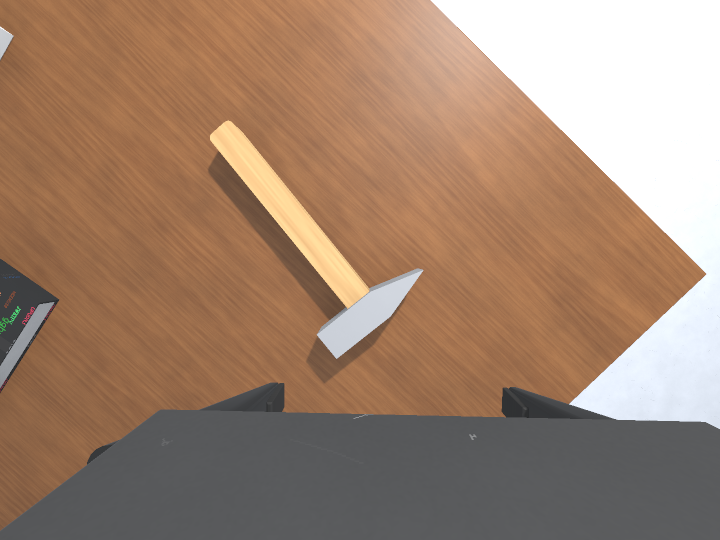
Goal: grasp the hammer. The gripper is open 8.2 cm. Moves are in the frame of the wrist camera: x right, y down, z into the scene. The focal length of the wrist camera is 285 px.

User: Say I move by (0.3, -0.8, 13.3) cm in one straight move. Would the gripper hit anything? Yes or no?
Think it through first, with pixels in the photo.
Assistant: Path of the gripper's tip: (392, 397) to (378, 317)
Height above the table: 16.7 cm to 3.4 cm
Nothing is in the way.
Answer: No
